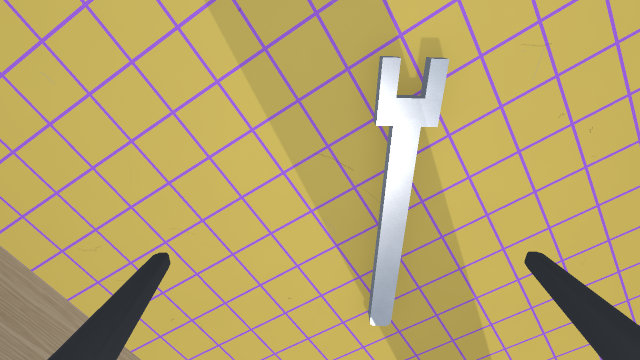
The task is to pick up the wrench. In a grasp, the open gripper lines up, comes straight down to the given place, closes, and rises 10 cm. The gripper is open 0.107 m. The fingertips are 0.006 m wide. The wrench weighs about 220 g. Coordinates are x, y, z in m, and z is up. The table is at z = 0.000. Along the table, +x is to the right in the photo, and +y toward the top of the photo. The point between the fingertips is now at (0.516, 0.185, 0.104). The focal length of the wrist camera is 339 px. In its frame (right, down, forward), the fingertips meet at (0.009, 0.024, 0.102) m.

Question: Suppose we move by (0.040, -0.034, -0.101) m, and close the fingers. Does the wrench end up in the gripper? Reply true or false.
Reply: true

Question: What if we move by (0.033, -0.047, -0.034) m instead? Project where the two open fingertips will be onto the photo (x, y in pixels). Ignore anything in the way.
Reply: (291, 296) and (529, 295)

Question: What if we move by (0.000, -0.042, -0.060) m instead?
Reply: (230, 252) and (439, 251)

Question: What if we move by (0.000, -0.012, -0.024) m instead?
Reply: (200, 244) and (482, 243)

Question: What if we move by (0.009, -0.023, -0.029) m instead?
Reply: (230, 260) and (493, 259)

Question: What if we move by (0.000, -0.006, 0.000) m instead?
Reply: (173, 274) and (520, 273)

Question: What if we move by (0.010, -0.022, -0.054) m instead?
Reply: (243, 225) and (470, 225)

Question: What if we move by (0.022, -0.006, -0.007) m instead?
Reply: (248, 258) and (573, 257)
